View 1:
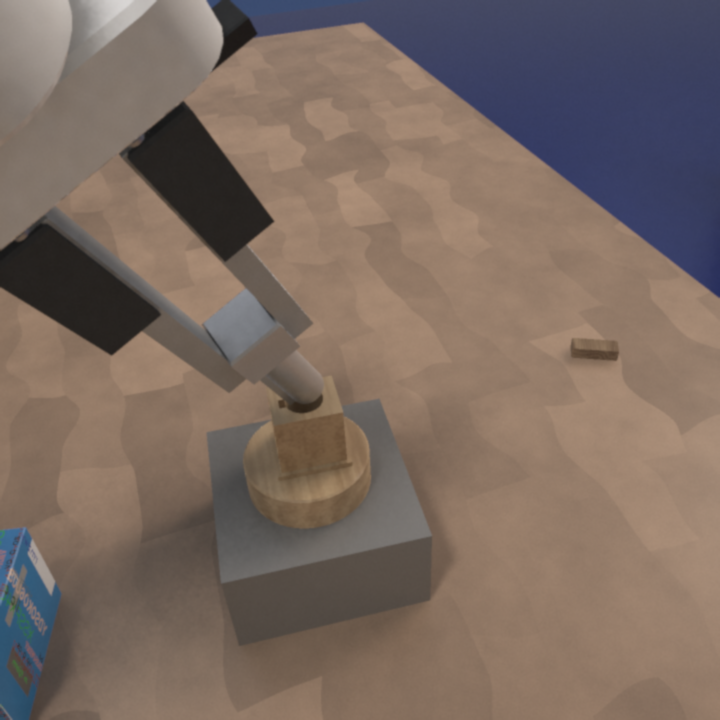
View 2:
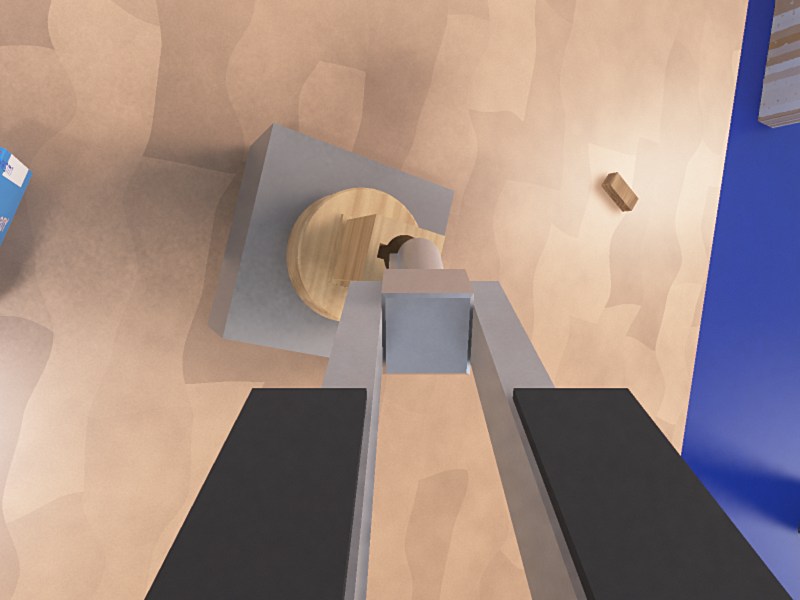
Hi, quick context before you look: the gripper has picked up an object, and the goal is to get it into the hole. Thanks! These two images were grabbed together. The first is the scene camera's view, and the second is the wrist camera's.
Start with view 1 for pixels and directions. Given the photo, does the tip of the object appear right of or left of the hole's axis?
Right
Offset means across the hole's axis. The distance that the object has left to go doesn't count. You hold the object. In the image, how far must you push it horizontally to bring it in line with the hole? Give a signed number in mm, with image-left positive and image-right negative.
+2.0 mm
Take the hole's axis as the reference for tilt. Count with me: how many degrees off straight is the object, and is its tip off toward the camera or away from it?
26 degrees, away from the camera.
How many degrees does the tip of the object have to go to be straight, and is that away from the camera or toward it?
26°, toward the camera
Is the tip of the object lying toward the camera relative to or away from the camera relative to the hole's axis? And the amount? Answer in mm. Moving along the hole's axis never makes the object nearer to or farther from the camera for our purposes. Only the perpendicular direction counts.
Away, 0.2 mm
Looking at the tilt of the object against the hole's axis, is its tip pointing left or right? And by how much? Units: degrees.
Right, 18°
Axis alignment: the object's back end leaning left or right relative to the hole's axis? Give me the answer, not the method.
Left
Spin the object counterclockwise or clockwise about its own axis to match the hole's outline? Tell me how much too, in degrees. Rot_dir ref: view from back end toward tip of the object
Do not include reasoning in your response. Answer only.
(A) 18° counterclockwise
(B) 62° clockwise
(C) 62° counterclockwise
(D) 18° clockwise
D
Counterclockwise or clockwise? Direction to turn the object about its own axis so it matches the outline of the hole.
Clockwise
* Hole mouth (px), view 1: (303, 399)
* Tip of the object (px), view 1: (306, 386)
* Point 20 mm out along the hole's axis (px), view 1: (299, 365)
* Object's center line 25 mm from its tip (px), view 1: (285, 366)
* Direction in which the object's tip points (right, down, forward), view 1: [0.29, 0.37, 0.88]
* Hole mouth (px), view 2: (404, 257)
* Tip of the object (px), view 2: (418, 258)
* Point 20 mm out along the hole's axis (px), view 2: (430, 257)
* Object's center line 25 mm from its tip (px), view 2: (421, 280)
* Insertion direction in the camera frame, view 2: [-0.45, -0.07, 0.89]
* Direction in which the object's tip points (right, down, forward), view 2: [0.00, -0.36, 0.93]
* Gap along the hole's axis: 7.4 mm
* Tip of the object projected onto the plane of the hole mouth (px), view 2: (409, 259)
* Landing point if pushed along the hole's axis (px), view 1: (308, 398)
